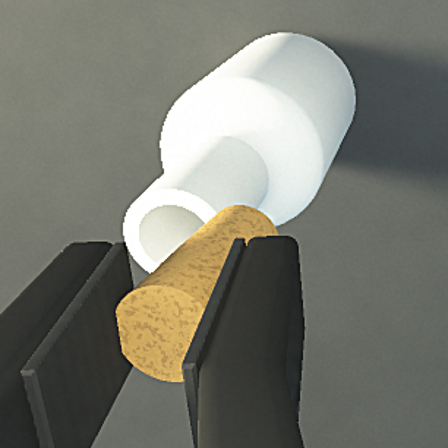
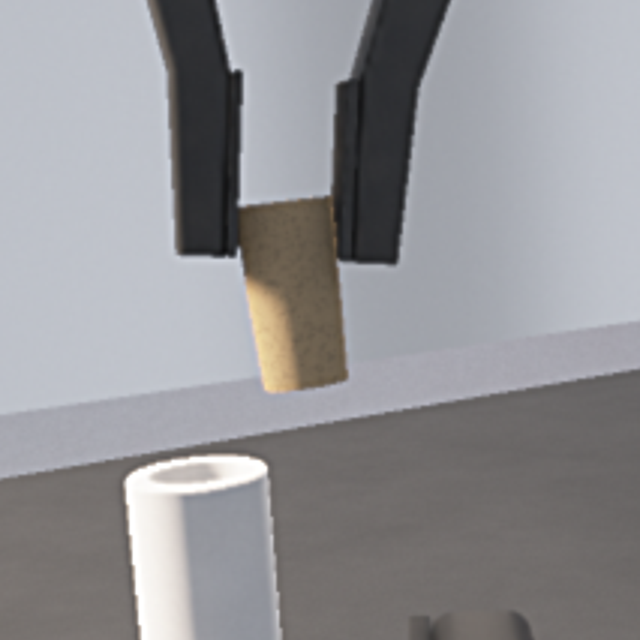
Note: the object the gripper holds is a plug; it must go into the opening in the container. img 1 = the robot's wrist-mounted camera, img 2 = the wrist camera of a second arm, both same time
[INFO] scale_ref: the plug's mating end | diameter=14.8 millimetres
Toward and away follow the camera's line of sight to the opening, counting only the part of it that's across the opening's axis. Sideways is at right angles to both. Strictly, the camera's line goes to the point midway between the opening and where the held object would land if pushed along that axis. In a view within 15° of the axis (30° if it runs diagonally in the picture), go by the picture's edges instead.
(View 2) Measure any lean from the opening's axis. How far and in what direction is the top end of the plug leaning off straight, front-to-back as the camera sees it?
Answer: 2° away from the camera
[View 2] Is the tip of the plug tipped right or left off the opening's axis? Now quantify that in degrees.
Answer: 3° right
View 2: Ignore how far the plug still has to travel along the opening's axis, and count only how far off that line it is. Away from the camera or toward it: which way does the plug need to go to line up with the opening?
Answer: toward
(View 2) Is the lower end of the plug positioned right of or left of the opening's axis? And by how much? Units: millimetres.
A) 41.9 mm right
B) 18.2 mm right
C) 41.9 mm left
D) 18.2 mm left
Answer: B
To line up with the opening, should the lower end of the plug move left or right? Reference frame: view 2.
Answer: left
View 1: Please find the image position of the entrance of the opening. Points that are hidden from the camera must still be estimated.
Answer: [174, 238]
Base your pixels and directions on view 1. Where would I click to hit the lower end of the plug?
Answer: [243, 238]
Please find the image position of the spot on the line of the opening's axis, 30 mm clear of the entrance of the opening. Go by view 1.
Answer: [98, 330]
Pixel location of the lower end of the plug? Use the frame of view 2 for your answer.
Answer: [306, 383]
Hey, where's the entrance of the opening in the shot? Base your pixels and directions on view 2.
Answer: [197, 472]
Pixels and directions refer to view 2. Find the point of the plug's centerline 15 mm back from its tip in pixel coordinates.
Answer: [294, 291]
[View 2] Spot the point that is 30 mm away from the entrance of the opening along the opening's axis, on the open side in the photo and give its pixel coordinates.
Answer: [179, 279]
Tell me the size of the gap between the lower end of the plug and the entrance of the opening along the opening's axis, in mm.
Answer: 11.3
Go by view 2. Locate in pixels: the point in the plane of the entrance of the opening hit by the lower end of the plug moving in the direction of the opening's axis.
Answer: [312, 452]
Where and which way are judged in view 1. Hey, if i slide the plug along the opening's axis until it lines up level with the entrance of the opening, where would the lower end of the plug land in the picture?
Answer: [261, 210]
